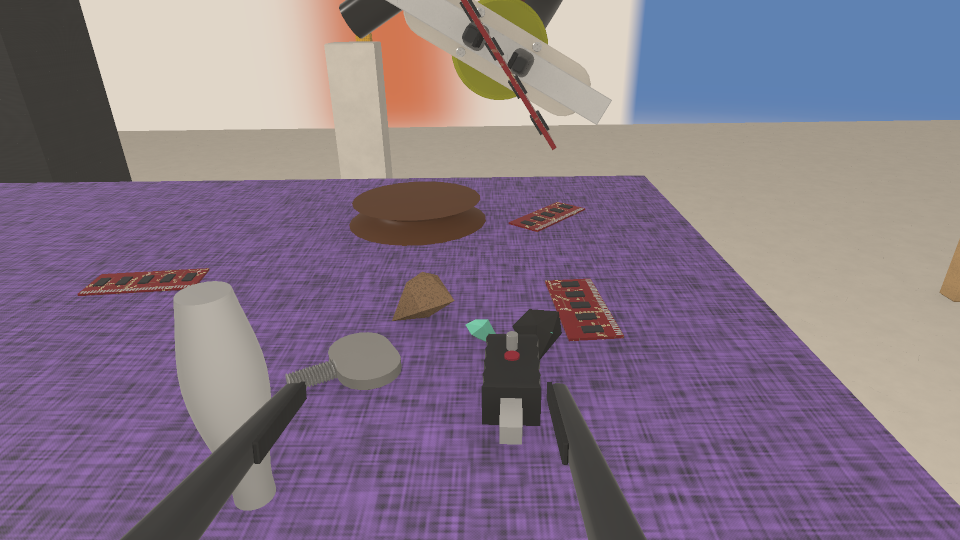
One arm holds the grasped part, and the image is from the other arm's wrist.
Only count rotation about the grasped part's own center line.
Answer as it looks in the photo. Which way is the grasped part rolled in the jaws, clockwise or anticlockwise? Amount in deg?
28 degrees clockwise
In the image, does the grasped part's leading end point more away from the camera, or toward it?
Toward
